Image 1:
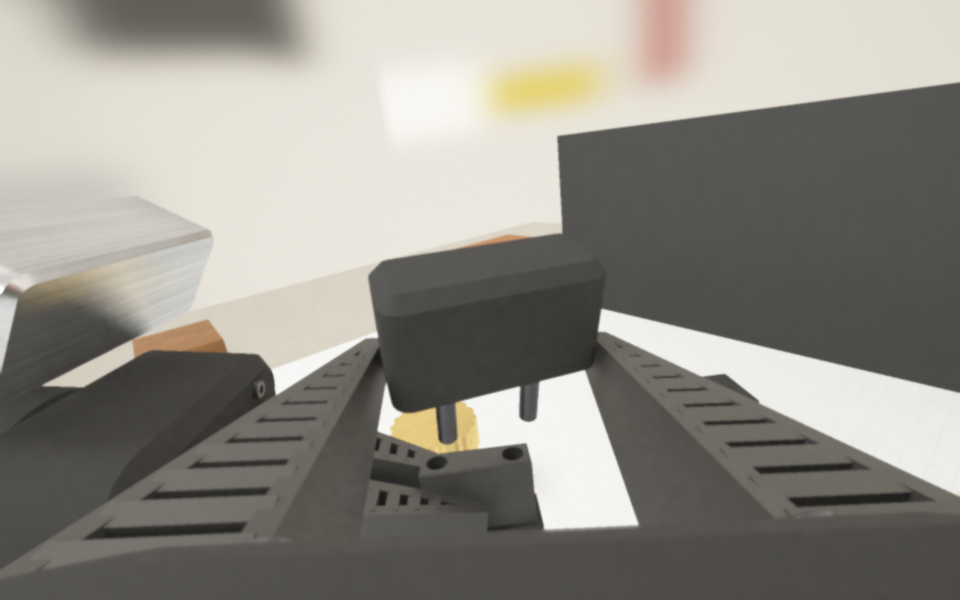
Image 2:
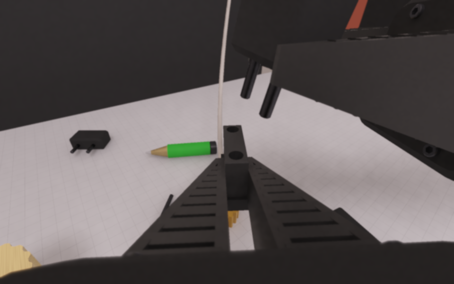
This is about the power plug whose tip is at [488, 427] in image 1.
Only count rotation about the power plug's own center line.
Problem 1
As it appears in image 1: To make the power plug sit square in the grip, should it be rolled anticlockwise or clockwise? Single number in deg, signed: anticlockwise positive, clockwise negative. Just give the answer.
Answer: -16
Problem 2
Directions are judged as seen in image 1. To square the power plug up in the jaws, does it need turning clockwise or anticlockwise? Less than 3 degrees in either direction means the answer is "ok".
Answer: clockwise
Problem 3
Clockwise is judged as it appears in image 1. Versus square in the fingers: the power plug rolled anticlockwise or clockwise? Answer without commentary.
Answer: anticlockwise
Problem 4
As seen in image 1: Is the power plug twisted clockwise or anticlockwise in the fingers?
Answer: anticlockwise
